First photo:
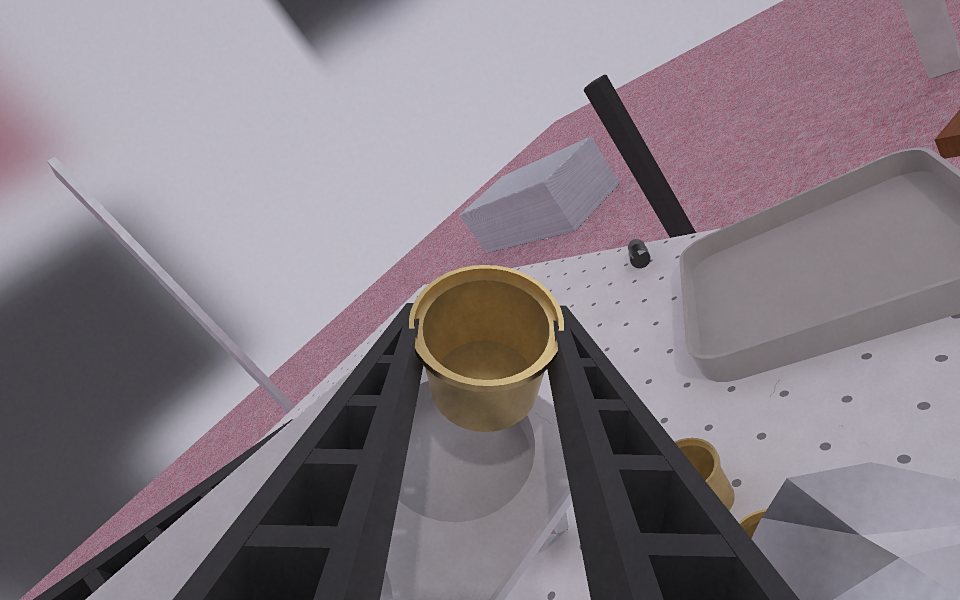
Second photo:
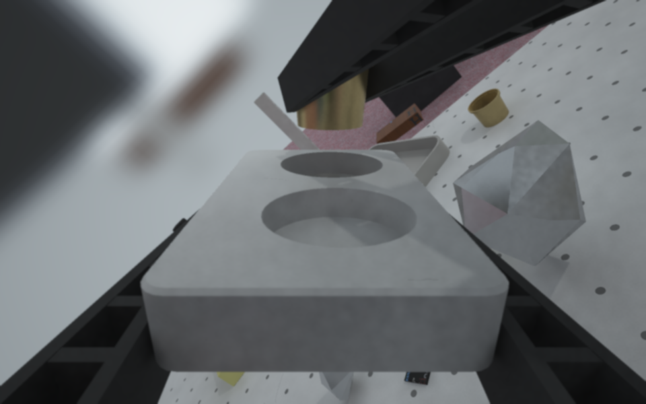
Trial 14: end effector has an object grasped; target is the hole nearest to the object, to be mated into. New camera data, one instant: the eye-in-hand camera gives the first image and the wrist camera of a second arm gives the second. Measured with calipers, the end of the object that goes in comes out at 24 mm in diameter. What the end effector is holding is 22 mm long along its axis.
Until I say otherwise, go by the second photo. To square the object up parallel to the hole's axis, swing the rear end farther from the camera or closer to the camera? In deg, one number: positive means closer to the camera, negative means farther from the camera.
0

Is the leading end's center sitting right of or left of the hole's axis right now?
left

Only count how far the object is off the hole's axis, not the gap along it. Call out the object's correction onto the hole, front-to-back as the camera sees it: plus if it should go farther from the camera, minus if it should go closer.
-10 mm

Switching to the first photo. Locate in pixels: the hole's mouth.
(456, 441)

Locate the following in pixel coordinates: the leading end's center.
(484, 382)

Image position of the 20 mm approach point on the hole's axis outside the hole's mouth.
(454, 395)

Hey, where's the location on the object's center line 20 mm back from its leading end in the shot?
(486, 326)

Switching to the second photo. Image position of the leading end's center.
(329, 124)

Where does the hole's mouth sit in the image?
(331, 163)

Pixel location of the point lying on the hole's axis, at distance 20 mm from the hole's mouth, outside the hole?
(332, 104)

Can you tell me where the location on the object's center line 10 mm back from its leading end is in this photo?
(330, 96)

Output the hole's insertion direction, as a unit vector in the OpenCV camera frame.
[0.00, 0.94, 0.35]

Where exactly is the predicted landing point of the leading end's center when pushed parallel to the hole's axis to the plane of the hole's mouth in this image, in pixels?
(329, 156)

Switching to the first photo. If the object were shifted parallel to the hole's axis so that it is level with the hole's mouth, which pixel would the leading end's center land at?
(483, 409)
